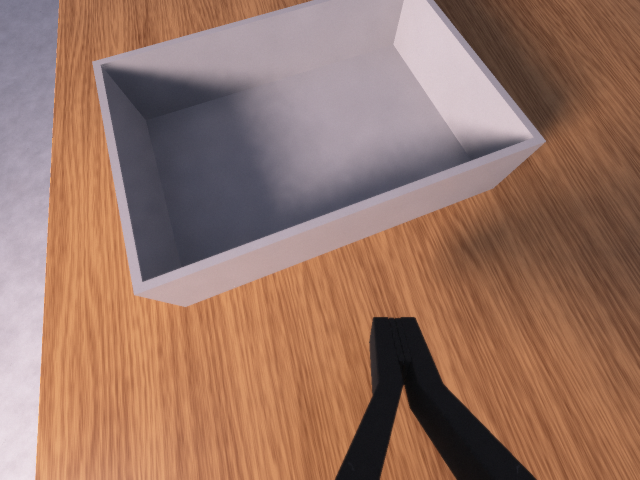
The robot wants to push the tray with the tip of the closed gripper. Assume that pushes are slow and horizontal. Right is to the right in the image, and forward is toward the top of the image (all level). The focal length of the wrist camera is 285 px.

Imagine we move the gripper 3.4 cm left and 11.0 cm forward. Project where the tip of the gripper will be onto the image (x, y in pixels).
(309, 114)

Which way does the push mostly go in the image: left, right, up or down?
up

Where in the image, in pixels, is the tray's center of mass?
(306, 138)

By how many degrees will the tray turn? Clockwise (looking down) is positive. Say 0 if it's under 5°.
0

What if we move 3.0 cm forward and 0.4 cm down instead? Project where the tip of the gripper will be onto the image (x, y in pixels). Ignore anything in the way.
(384, 261)

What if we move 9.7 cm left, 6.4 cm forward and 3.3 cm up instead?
(136, 148)
